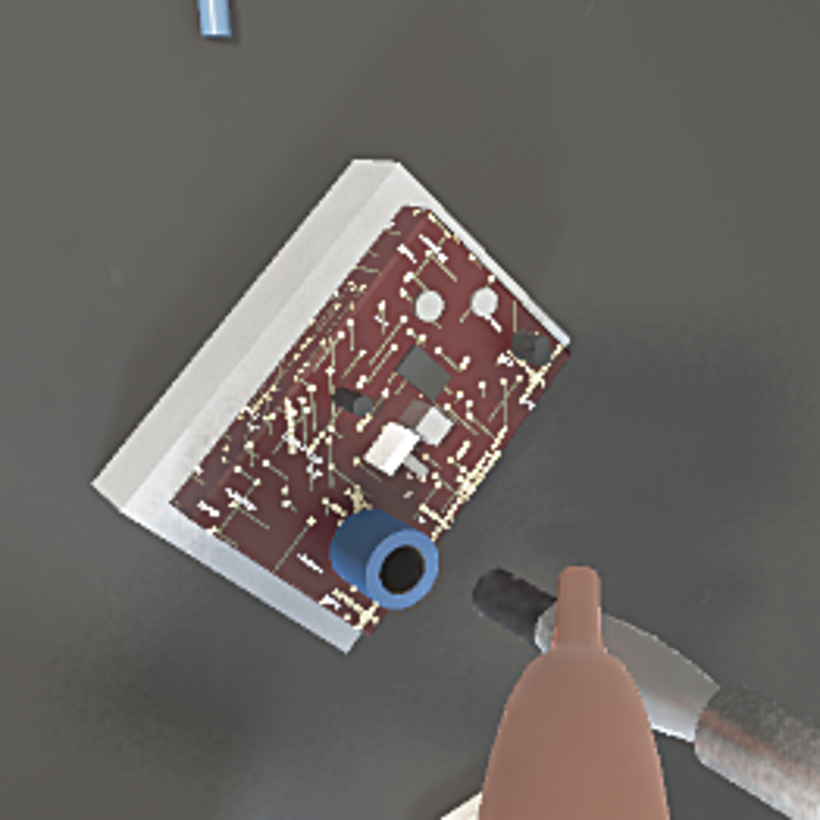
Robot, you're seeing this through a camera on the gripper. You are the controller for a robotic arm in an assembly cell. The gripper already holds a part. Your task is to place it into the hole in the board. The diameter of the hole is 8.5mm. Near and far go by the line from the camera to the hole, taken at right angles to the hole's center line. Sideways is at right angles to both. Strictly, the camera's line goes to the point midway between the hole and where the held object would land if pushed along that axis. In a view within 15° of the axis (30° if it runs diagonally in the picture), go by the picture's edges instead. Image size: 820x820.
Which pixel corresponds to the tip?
(492, 591)
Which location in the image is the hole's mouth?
(402, 569)
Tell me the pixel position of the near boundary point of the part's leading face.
(476, 581)
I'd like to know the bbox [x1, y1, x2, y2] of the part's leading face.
[471, 567, 512, 615]
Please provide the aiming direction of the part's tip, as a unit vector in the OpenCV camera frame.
[-0.64, -0.20, 0.75]
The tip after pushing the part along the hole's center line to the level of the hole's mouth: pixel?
(412, 543)
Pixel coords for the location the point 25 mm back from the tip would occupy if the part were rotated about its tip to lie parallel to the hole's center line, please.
(589, 650)
